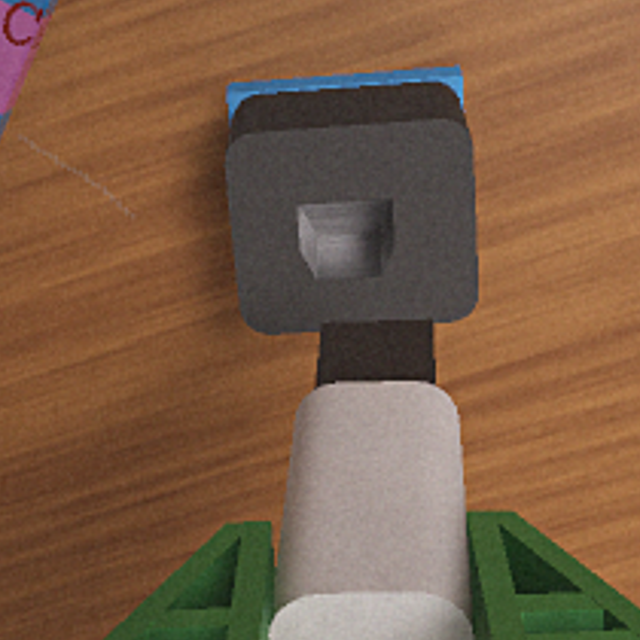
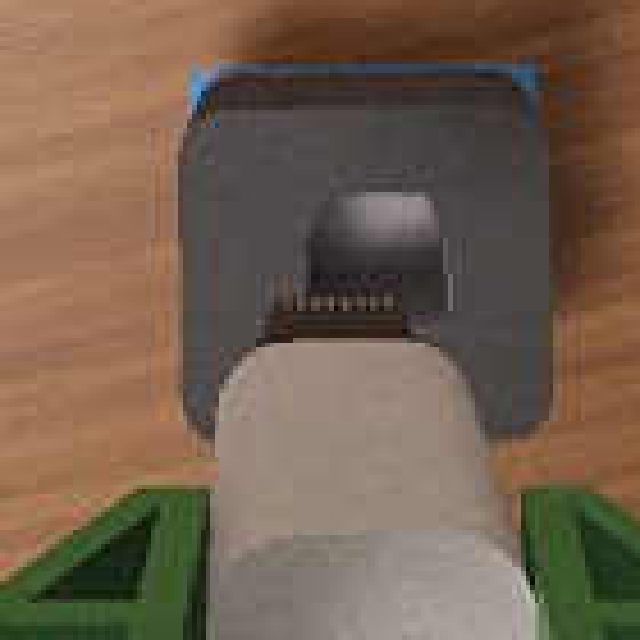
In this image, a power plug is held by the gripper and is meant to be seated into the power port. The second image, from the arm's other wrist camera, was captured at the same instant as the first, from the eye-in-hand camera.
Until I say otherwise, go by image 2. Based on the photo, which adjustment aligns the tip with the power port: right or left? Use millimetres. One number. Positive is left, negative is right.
-3.3
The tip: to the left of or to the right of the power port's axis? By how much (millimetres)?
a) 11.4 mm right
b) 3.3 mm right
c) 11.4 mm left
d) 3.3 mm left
d
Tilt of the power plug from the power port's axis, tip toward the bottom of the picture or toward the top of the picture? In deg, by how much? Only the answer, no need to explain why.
1° down
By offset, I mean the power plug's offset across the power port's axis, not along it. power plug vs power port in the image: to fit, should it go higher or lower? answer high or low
low
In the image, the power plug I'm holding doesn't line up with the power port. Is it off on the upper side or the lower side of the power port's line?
upper
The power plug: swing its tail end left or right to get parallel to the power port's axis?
Left
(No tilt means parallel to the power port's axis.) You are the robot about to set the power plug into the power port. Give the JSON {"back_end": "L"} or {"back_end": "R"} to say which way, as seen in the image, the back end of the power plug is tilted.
{"back_end": "R"}
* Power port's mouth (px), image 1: (347, 240)
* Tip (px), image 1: (379, 362)
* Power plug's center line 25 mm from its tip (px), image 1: (376, 468)
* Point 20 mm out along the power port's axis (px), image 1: (349, 294)
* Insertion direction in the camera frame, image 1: [0.01, -0.38, 0.92]
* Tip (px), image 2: (336, 370)
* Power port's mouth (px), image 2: (376, 258)
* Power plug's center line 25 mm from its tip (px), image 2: (349, 473)
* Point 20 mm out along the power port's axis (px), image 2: (377, 316)
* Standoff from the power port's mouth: 39.2 mm
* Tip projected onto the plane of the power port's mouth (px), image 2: (342, 247)
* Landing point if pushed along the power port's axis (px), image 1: (369, 246)
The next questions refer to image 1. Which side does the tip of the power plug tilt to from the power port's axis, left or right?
Right
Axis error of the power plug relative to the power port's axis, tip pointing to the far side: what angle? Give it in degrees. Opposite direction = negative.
-1
